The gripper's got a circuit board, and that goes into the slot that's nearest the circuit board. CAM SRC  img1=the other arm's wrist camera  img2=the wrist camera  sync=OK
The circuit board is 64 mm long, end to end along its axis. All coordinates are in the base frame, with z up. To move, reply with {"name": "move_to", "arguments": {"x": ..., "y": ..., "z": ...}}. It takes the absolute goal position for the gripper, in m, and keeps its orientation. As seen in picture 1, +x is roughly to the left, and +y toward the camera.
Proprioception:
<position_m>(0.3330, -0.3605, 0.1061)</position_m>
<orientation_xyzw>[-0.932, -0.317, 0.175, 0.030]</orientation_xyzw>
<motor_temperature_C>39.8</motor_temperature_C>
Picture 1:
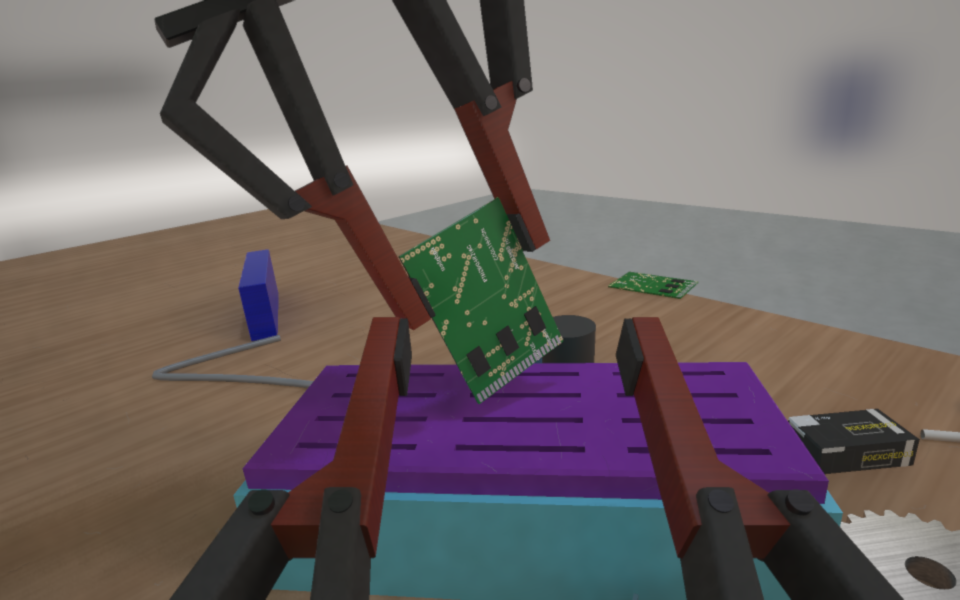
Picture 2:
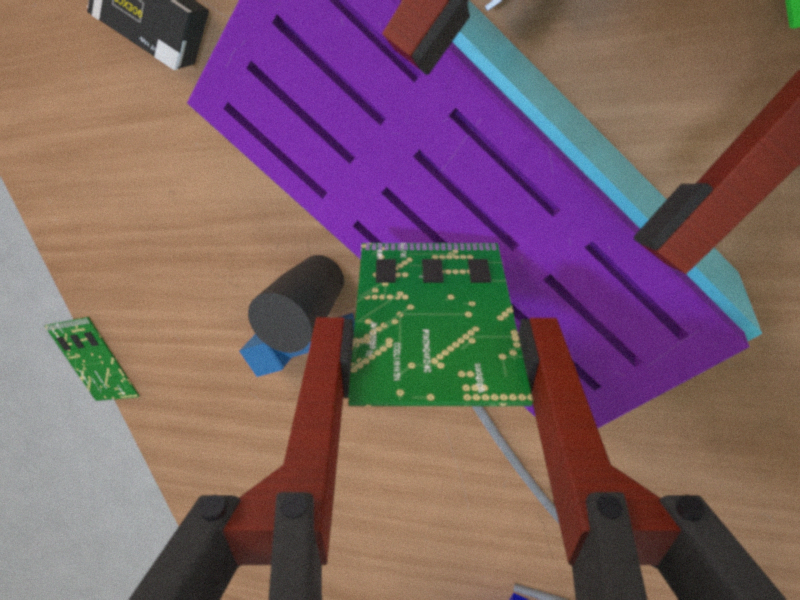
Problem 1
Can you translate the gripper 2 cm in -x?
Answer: {"name": "move_to", "arguments": {"x": 0.3130, "y": -0.3605, "z": 0.1061}}
